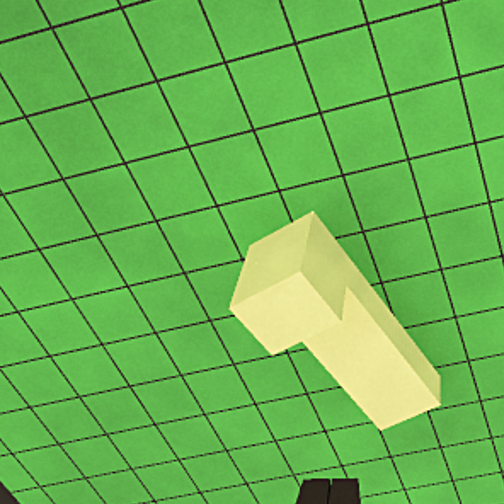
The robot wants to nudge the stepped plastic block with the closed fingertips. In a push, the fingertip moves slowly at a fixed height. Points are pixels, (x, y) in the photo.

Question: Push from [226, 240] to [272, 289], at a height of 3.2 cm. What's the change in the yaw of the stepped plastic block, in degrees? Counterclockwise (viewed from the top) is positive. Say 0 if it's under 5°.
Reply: 0
